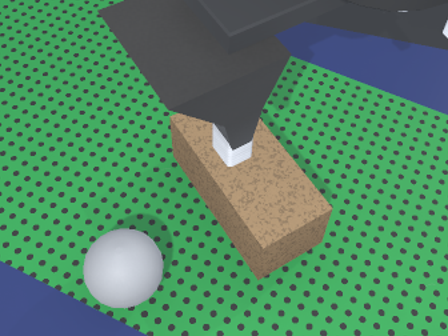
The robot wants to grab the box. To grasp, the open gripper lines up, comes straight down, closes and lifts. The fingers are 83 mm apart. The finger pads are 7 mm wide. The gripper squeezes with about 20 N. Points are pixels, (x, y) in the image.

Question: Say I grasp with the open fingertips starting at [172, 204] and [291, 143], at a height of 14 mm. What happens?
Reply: It's held firmly, and lifts cleanly.
